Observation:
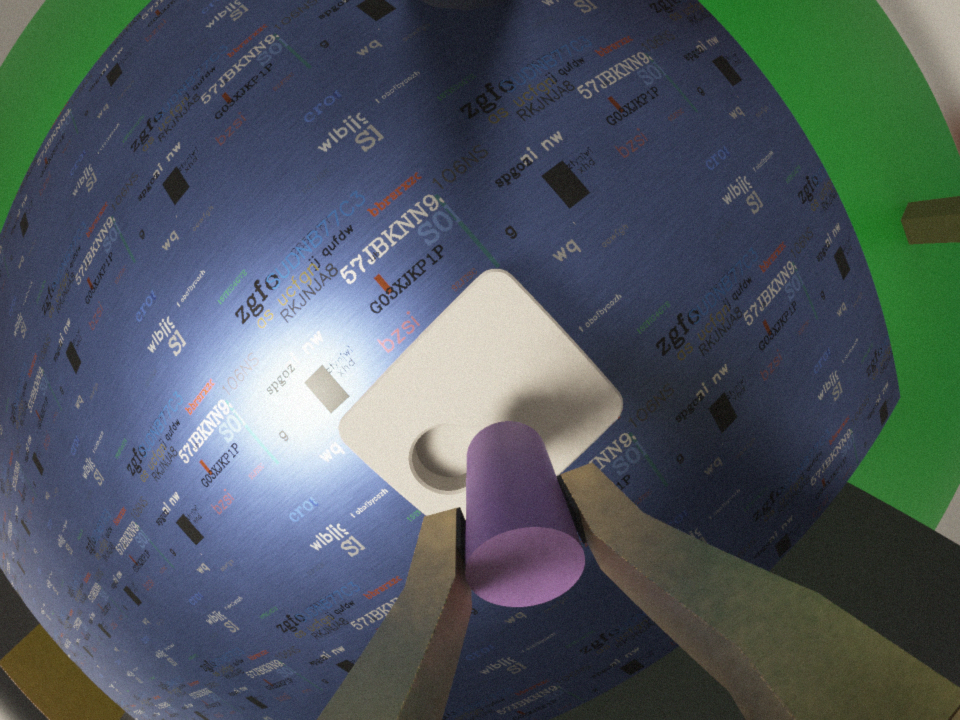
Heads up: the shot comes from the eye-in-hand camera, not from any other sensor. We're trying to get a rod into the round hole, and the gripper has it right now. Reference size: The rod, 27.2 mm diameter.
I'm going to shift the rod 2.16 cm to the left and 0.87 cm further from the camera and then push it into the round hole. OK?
Not yet. Tilt the rod's rear end 7° nearer to the camera, pivoting on its tip. Then make that move, and slide it straight in.
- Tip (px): [506, 457]
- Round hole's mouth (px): [447, 460]
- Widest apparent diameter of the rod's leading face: 79 px
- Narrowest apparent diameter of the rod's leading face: 67 px
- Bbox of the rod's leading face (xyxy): [466, 421, 545, 489]
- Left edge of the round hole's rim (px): [411, 462]
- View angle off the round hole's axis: 23°
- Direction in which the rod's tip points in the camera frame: [-0.01, -0.27, 0.96]
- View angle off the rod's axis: 31°
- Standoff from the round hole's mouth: 2.18 cm
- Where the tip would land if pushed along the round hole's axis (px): [500, 435]
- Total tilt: 7°
